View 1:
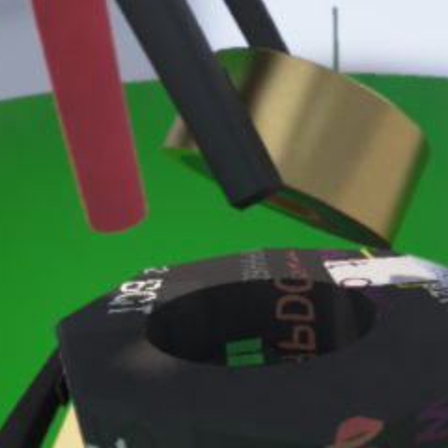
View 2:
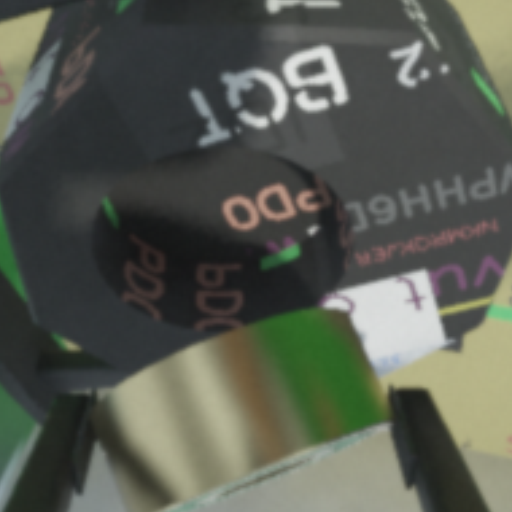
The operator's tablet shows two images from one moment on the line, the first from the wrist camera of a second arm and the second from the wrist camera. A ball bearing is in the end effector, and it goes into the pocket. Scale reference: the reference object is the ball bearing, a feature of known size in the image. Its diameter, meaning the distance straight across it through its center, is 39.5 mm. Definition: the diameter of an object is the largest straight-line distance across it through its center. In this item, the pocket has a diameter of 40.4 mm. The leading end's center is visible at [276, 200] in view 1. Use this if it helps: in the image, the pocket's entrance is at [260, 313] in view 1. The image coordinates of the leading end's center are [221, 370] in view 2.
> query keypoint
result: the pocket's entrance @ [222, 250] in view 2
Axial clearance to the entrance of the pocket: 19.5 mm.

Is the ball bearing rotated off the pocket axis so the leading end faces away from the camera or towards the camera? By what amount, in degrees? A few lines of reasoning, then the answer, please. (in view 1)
If it were straight, the ball bearing would be seen about 82° from end-on
It's seen about 97° from end-on
Its rear end leans 97 - 82 = 15° away from the camera, so its leading end points towards the camera
Answer: towards, 15°
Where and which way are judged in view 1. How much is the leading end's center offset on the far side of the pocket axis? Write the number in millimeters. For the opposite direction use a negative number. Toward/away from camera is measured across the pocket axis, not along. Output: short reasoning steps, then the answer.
View 1: leading end at [276, 200], pocket at [260, 313]
View 2: leading end at [221, 370], pocket at [222, 250]
Let g be the gap along the axis, d the offset away from view 1's camera, and s the offset to the right in view 1
s ≈ 3.9 mm
In view 1 it looks 17.7 mm out along the axis: 0.94 g + 0.35 d - 0.01 s = 17.7
In view 2 it looks -0.1 mm across the axis (right is positive): 0.95 d + 0.32 s = -0.1
Solving: g = 19.4 mm, d = -1.4 mm
Answer: -1.4
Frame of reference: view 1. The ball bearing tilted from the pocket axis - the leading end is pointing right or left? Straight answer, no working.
left
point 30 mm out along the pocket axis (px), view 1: [247, 135]
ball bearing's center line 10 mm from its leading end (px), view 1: [301, 144]
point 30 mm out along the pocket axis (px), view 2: [222, 419]
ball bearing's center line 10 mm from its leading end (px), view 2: [248, 436]
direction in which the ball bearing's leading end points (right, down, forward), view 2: [-0.37, -0.90, 0.22]
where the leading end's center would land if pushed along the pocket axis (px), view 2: [221, 269]
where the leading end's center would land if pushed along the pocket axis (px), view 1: [283, 314]
